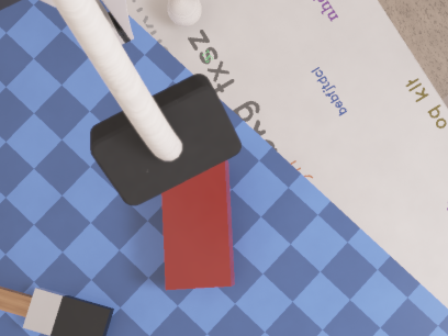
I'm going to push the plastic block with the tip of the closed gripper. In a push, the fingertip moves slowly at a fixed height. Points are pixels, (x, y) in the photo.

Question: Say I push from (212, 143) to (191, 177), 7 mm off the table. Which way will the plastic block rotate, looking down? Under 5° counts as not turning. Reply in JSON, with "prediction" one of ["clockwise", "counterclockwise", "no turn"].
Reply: {"prediction": "counterclockwise"}

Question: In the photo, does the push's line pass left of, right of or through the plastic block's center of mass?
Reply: Left of it
